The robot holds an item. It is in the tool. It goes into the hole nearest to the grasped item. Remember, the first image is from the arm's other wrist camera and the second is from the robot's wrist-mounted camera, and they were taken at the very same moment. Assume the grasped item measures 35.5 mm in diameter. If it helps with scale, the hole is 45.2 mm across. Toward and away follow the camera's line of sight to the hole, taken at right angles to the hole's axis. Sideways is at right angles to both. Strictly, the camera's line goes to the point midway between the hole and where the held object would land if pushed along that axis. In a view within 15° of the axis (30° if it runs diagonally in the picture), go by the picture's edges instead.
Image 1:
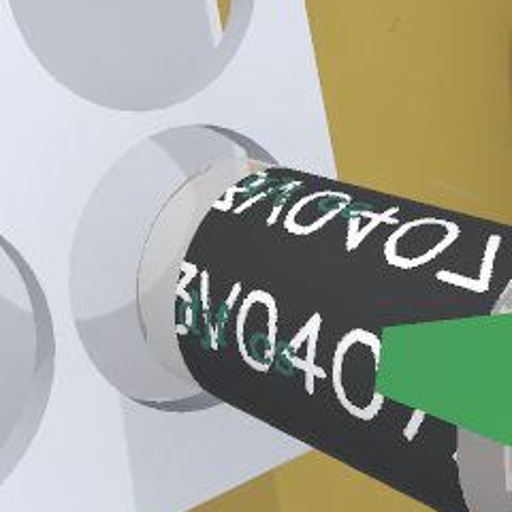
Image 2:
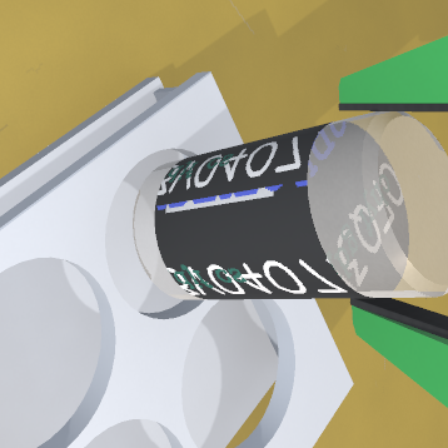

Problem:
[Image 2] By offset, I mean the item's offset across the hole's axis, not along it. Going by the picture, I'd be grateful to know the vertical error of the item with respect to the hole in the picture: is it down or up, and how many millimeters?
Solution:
Up, 1.0 mm
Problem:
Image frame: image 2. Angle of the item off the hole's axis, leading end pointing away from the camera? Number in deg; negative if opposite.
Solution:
-1
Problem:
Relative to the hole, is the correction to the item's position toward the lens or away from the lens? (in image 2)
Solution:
Away from the lens
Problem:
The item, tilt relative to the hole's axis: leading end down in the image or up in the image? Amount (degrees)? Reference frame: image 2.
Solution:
12° down
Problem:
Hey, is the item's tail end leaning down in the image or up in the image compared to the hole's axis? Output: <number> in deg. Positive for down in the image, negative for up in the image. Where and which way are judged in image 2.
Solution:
-12
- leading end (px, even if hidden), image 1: (216, 266)
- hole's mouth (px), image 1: (197, 266)
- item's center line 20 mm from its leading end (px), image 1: (310, 301)
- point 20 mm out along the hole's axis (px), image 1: (270, 285)
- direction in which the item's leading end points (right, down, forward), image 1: [-0.63, -0.09, 0.77]
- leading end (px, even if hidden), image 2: (178, 228)
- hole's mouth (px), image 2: (173, 231)
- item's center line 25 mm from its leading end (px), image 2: (245, 219)
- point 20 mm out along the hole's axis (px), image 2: (221, 241)
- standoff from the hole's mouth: 3.5 mm
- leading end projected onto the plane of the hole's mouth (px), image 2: (171, 226)
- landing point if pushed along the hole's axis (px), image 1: (204, 263)
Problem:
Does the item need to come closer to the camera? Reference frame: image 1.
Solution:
Yes.
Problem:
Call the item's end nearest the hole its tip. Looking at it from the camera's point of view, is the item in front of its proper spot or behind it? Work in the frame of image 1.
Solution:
behind
